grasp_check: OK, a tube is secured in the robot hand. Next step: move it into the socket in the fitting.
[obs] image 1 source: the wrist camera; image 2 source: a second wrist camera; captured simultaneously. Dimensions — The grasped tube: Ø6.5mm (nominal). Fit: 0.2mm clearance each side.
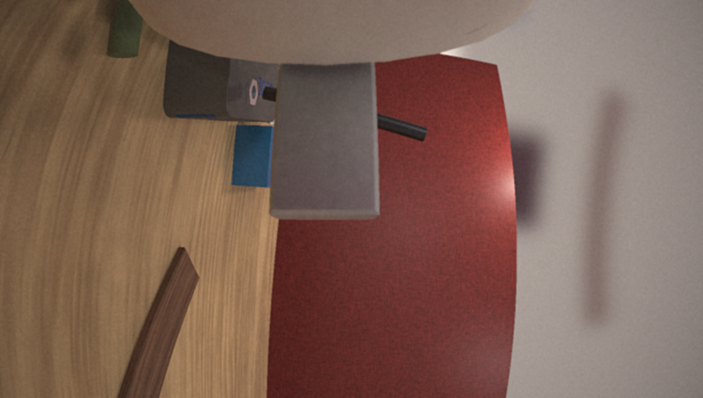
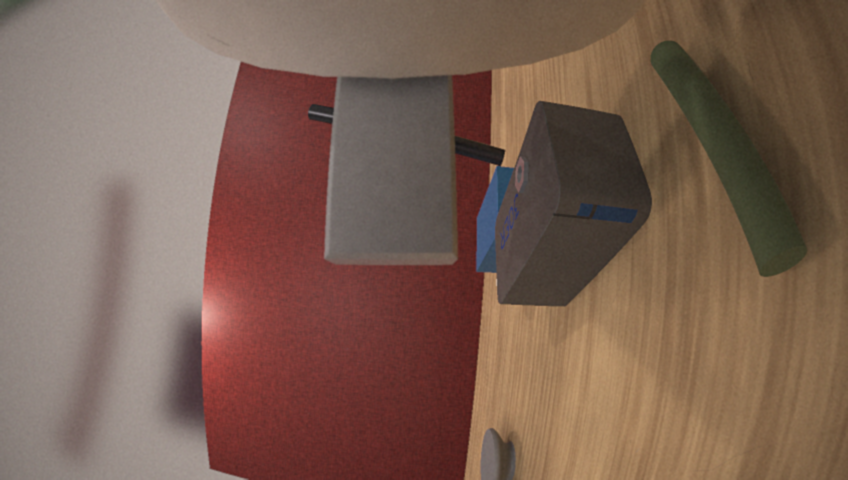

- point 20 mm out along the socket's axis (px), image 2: (467, 169)
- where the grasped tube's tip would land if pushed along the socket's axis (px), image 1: (249, 92)

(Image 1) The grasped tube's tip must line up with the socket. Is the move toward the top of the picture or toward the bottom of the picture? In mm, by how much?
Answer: up, 0.1 mm

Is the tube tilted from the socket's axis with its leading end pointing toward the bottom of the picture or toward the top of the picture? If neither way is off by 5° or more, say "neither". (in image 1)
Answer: up
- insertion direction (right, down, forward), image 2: [1.00, 0.07, 0.01]

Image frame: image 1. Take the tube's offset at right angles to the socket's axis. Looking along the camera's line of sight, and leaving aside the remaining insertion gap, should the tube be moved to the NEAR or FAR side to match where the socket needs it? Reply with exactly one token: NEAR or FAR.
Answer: FAR

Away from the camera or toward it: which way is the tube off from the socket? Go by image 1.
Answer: toward
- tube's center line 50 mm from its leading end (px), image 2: (372, 124)
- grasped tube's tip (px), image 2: (502, 158)
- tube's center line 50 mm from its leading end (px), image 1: (370, 118)
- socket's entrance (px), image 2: (519, 174)

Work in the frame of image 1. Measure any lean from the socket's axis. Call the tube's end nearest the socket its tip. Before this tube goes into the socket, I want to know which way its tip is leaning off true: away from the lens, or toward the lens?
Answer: Away from the lens
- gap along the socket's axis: 7.9 mm
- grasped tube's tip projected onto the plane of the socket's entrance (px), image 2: (523, 160)
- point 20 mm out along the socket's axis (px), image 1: (293, 93)
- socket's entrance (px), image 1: (253, 92)
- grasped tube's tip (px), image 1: (265, 92)

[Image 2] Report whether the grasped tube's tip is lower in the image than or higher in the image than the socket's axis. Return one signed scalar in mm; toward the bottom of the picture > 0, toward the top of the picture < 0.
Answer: -5.4

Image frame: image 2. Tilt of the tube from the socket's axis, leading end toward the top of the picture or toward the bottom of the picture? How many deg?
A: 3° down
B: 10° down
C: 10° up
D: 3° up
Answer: B

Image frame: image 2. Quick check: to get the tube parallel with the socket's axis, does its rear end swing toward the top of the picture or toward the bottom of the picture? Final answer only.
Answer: down
